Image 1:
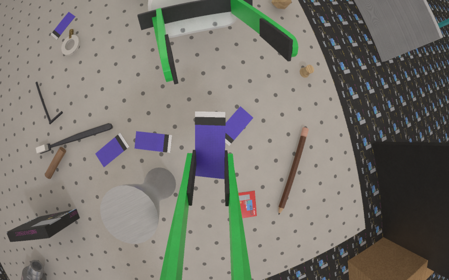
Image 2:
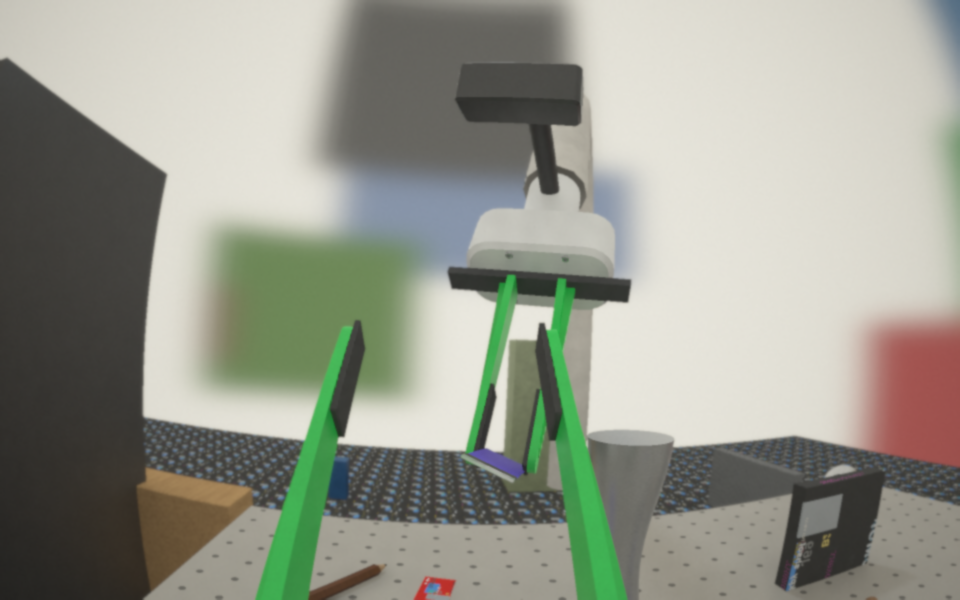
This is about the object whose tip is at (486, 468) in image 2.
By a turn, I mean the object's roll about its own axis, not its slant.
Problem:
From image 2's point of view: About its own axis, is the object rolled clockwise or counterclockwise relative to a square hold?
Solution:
Clockwise
